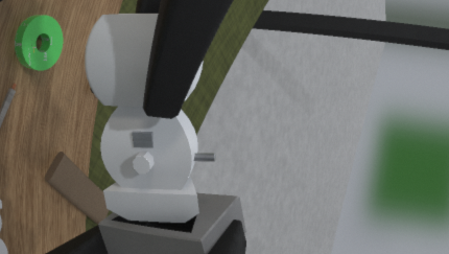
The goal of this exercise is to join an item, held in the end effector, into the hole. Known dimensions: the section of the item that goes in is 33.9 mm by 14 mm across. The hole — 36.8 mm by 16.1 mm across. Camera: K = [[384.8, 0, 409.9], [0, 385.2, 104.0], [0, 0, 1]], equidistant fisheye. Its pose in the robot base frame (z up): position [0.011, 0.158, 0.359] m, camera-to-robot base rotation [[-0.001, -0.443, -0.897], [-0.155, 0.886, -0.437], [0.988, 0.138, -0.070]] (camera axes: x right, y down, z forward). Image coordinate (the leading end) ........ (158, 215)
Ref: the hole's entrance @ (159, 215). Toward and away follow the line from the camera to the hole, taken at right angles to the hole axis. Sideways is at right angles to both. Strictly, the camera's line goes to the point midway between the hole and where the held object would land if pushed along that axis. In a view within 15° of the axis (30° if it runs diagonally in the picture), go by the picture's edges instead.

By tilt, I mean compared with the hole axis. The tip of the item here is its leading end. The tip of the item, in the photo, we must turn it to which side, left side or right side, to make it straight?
right

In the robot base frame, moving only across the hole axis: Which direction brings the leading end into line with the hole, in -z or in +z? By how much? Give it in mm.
2 mm -z

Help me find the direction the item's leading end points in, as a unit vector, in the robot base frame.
[-0.62, 0.78, 0.02]

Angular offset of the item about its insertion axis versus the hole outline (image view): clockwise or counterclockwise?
counterclockwise

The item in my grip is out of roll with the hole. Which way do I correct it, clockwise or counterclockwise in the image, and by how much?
Clockwise, by 19°.

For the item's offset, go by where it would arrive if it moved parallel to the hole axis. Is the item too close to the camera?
Yes.

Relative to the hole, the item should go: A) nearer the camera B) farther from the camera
B

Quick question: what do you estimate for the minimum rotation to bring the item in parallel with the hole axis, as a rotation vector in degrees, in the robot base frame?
[5, 4, 1]

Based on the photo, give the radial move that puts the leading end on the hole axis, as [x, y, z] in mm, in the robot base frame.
[-1.5, -1.0, -1.6]
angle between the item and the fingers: 15 degrees
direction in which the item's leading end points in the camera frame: [-0.10, 0.97, 0.21]
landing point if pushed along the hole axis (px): (159, 218)
